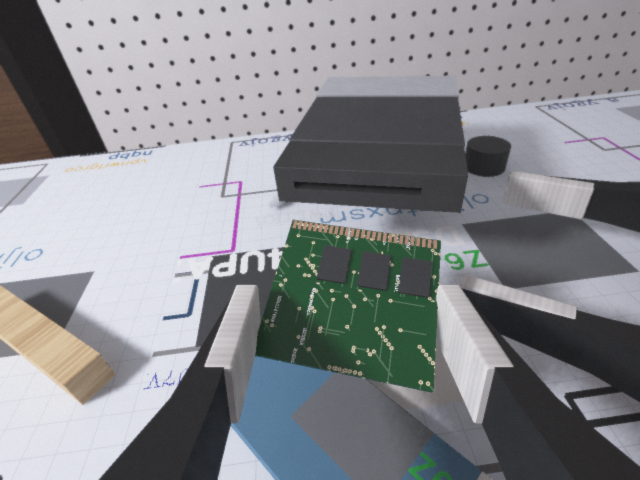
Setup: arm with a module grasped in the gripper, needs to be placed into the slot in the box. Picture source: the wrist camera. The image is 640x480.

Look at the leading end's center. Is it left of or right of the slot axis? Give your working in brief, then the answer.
Leading end at x=364, y=230, slot at x=355, y=188
Gap along the axis ≈ 33.2 mm
Pushed straight in, it lands at x=374, y=184
Its miss has a component of 17.6 px right
Scale that way ≈ 2.26 px/mm
Offset = 17.6 / 2.26 = 7.8 mm
=> right

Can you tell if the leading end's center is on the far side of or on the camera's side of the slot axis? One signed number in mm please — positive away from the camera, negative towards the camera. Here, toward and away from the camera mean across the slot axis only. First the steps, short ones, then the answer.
Leading end at x=364, y=230, slot at x=355, y=188
Gap along the axis ≈ 33.2 mm
Pushed straight in, it lands at x=374, y=184
Its miss has a component of 8.2 px towards the camera
Scale that way ≈ 1.93 px/mm
Offset = 8.2 / 1.93 = 4.2 mm
=> -4.2

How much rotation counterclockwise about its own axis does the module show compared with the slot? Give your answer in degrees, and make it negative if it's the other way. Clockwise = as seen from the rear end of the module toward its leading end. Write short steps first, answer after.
Across its leading end, its midline runs from x=294, y=220 to x=438, y=241
Matched to the slot, that would run from x=295, y=224 to x=439, y=237
So it's rolled about 5° clockwise
=> -5

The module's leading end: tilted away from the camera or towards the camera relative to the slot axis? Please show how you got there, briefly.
If it were straight, the module would be seen about 39° from end-on
It's seen about 56° from end-on
Its rear end leans 56 - 39 = 17° away from the camera, so its leading end points towards the camera
=> towards
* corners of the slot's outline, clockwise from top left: x=293, y=181, x=421, y=188, x=421, y=195, x=294, y=188
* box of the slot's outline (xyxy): [293, 181, 421, 195]
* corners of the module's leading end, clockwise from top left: x=294, y=219, x=438, y=239, x=438, y=242, x=295, y=221
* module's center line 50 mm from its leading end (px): x=340, y=364
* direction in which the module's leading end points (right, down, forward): [0.21, -0.83, 0.52]
